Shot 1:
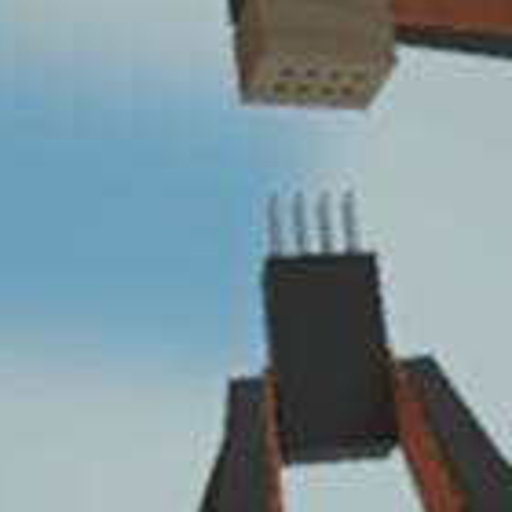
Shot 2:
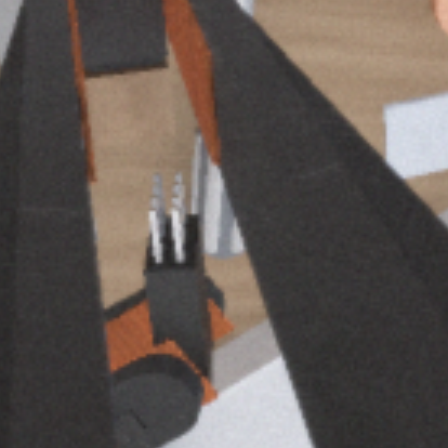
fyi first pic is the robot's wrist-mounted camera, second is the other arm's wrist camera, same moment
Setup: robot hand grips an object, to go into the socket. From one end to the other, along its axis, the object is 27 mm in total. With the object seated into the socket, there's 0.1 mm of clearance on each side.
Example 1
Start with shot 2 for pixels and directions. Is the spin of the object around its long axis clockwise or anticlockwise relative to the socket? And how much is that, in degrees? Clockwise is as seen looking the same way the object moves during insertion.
anticlockwise, 12°
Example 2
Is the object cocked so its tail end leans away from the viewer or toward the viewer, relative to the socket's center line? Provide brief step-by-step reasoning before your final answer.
Tip at (165,190)
20 mm back along its center line: (183,328)
If it were straight, that would be at (179,332)
The difference has a component of 2.8 px away from the viewer
At about 5.19 px/mm, that's 2.8 / 5.19 = 0.5 mm
Its tail end leans asin(0.5 / 20) = 1° that way, so its tip points toward the viewer
Answer: away
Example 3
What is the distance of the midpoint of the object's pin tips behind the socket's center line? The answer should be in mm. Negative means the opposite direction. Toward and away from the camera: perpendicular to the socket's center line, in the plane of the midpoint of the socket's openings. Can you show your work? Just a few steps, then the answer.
Shot 2: tip at (165,190), socket at (128,113)
Shot 1: tip at (309,199), socket at (318,83)
Let g be the gap along the axis, d the offset away from shot 2's camera, and s the offset to the right in shot 2
s ≈ 3.4 mm
In shot 2 it looks 9.5 mm out along the axis: 0.9 g - 0.44 d + 0.01 s = 9.5
In shot 1 it looks -2.8 mm across the axis (right is positive): -0.94 d - 0.35 s = -2.8
Solving: g = 11.4 mm, d = 1.7 mm
Answer: 1.7
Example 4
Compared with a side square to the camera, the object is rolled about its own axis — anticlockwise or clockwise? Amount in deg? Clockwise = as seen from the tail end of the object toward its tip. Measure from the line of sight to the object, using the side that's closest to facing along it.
anticlockwise, 8°
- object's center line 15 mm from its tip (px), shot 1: (325,338)
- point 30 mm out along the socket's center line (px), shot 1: (363,359)
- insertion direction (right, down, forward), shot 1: [-0.14, -0.96, 0.26]
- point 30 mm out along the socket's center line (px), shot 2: (152,335)
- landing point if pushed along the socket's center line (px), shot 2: (157,103)
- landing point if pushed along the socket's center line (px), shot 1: (294,101)
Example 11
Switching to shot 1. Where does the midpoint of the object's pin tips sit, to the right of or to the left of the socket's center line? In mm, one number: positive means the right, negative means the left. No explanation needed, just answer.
-2.8
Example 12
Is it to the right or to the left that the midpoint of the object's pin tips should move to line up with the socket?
right
